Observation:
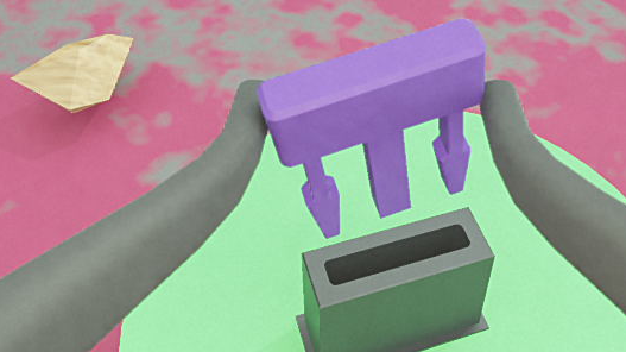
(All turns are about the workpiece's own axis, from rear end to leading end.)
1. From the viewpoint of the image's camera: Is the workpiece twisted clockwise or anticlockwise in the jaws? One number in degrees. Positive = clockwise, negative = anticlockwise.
-19.0

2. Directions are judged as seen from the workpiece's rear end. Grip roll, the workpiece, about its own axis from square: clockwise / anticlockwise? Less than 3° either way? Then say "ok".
Anticlockwise

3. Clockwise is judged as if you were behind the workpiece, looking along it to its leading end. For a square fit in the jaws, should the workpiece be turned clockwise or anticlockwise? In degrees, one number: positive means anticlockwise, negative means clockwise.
-19.0

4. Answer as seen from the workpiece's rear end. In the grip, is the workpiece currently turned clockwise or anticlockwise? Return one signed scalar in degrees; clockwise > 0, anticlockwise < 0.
-19.0
